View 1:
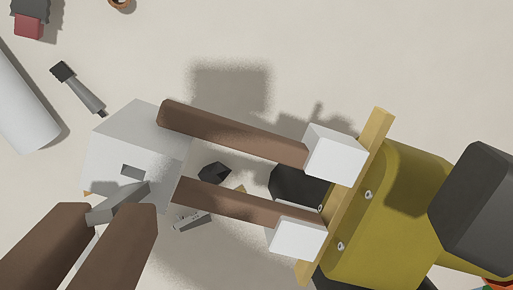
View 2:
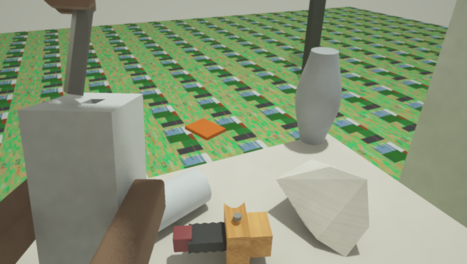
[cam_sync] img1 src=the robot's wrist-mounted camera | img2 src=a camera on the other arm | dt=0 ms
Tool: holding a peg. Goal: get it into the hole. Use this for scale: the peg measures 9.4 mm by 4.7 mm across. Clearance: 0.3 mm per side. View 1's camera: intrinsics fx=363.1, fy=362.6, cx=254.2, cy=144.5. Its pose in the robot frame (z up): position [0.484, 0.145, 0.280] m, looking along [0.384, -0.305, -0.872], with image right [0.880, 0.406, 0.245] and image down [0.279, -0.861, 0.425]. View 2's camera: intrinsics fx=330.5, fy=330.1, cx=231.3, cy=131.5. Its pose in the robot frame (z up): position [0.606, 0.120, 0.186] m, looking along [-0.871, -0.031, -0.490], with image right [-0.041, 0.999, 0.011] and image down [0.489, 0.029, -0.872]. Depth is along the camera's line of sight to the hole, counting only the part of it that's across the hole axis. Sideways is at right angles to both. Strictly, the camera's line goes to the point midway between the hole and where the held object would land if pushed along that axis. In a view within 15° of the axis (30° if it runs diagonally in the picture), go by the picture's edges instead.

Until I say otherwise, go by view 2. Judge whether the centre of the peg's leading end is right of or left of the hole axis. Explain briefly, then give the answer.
Tip at (73, 93), hole at (93, 101)
Gap along the axis ≈ 3.3 mm
Pushed straight in, it lands at (74, 103)
Its miss has a component of 19.4 px left
Scale that way ≈ 3.17 px/mm
Offset = 19.4 / 3.17 = 6.1 mm
Answer: left
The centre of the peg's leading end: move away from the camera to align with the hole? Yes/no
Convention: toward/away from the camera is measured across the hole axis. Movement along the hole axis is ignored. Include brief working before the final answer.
View 2: tip at (73, 93), hole at (93, 101)
View 1: tip at (138, 188), hole at (133, 172)
Let g be the gap along the axis, d the offset away from view 2's camera, and s the offset to the right in view 2
s ≈ -6.1 mm
In view 2 it looks 2.8 mm out along the axis: 0.99 g + 0.16 d = 2.8
In view 1 it looks 5.8 mm across the axis (right is positive): -0.76 d - 0.65 s = 5.8
Solving: g = 3.2 mm, d = -2.4 mm
Answer: yes
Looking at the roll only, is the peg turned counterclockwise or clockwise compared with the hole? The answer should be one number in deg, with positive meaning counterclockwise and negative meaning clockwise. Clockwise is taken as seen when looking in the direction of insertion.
33
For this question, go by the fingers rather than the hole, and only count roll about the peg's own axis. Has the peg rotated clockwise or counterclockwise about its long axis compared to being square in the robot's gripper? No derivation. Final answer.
counterclockwise
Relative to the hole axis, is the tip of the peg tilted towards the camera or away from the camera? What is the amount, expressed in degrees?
towards, 4°
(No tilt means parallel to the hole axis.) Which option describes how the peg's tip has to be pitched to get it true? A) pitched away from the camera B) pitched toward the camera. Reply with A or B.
A
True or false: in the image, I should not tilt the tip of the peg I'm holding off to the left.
True
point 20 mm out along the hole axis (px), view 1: (116, 194)
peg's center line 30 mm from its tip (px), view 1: (106, 212)
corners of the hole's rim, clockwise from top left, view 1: (123, 163), (146, 171), (142, 181), (120, 174)
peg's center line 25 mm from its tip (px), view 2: (81, 17)
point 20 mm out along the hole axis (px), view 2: (88, 42)
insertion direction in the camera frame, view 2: [-0.02, 0.97, 0.25]
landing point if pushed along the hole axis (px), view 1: (140, 185)
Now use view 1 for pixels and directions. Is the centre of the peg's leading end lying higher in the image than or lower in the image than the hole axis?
lower
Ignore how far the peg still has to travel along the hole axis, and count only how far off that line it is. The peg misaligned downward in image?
Yes
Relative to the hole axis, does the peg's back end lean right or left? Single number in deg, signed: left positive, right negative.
4
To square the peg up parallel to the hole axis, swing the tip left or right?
left
